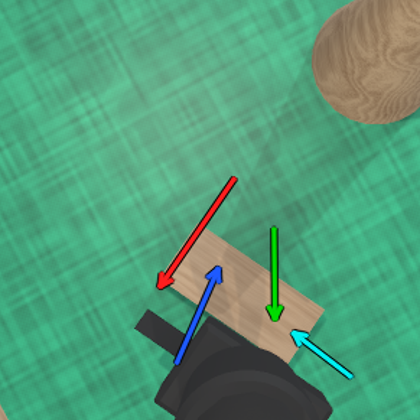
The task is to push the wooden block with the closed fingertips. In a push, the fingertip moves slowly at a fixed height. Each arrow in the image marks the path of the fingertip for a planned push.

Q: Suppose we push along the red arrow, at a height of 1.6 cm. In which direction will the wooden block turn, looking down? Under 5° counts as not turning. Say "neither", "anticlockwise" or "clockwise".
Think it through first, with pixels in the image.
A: The push goes from [234, 178] to [160, 286].
In the image, it goes mostly down.
The center of mass is at [241, 292].
The push's line passes left of the center of mass.
Pushing down, left of the center of mass, turns it counterclockwise.
Answer: anticlockwise
